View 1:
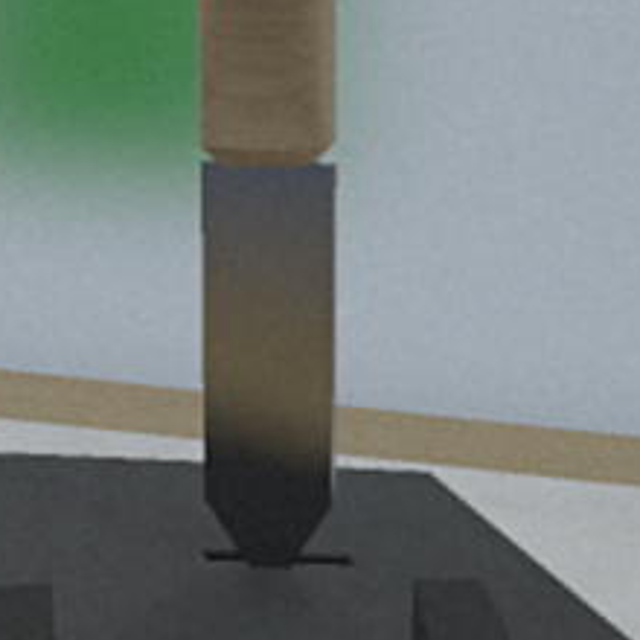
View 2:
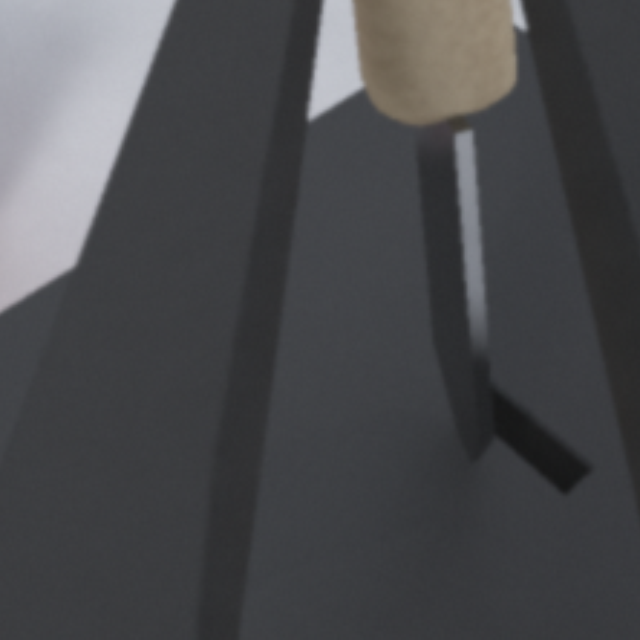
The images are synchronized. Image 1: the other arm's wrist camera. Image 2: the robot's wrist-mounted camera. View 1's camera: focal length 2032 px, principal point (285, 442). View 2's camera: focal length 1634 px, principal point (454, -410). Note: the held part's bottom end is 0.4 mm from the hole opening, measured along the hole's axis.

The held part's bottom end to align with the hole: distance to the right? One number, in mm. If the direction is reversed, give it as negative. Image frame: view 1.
1.1
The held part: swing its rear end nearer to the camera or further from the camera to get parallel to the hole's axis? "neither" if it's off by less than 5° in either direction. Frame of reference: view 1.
neither
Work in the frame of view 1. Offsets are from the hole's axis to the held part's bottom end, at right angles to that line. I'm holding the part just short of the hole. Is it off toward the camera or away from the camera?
It's off toward the camera.
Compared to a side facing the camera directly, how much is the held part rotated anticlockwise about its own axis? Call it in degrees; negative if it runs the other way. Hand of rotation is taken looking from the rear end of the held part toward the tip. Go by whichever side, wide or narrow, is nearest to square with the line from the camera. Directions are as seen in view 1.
-14
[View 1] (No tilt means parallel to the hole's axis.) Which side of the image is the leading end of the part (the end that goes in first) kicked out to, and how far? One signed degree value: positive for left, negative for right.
-5°
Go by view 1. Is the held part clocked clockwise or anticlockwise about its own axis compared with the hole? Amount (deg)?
clockwise, 25°
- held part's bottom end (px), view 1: (269, 567)
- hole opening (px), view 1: (279, 557)
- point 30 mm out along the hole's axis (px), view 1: (302, 309)
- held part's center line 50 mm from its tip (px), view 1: (268, 134)
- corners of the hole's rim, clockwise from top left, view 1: (203, 550), (346, 555), (355, 564), (209, 559)
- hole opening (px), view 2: (519, 429)
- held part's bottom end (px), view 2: (467, 445)
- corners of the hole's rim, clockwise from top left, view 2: (450, 393), (477, 371), (591, 467), (564, 491)
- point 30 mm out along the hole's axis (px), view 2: (525, 223)
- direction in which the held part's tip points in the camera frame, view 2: [0.07, 0.94, 0.33]
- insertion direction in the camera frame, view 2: [-0.01, 0.92, 0.39]
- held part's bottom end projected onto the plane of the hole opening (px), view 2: (467, 447)
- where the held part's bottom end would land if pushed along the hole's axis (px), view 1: (269, 570)
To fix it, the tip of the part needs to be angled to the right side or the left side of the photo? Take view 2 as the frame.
It needs to be angled to the left side.
